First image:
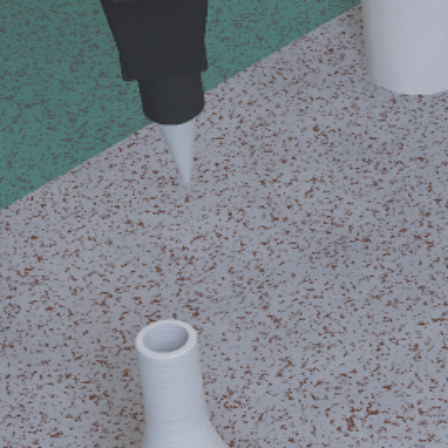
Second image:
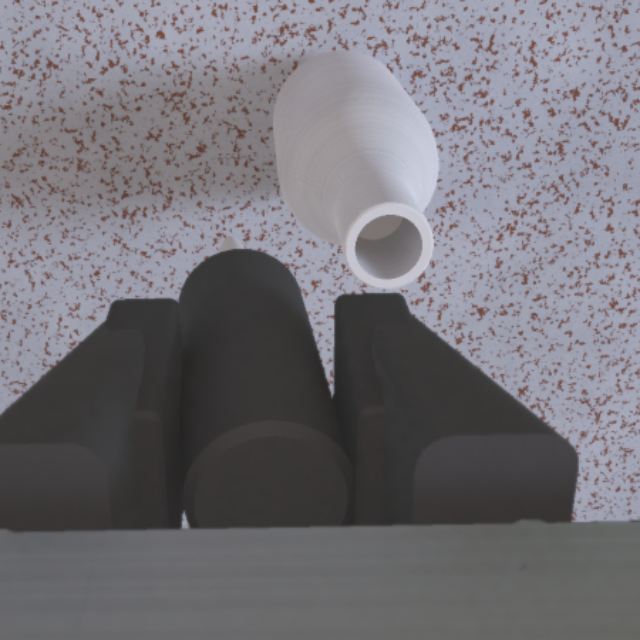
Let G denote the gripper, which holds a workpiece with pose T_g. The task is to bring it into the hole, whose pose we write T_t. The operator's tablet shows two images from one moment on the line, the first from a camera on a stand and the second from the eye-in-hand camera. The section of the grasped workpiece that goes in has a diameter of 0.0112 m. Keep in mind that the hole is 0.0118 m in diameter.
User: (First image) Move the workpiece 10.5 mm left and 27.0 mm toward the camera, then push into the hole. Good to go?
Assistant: Not yet. Swing the workpiece's tail end 4° away from the camera, pivoting on its tip. Then make that move, and push it straight in.
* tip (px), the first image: [186, 180]
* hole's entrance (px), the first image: [165, 338]
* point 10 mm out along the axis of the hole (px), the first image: [161, 307]
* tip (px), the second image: [230, 243]
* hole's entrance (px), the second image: [388, 247]
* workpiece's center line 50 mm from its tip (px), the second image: [255, 401]
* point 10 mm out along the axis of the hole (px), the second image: [395, 266]
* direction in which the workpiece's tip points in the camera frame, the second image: [-0.05, -0.48, 0.88]
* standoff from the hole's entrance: 28.6 mm
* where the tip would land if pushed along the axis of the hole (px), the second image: [232, 192]
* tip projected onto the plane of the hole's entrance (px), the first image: [197, 269]
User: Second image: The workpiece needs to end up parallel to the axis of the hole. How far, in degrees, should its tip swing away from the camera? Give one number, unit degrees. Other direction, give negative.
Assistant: 3
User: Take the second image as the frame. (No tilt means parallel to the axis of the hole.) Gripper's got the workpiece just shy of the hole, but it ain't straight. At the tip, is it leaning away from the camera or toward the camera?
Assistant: Toward
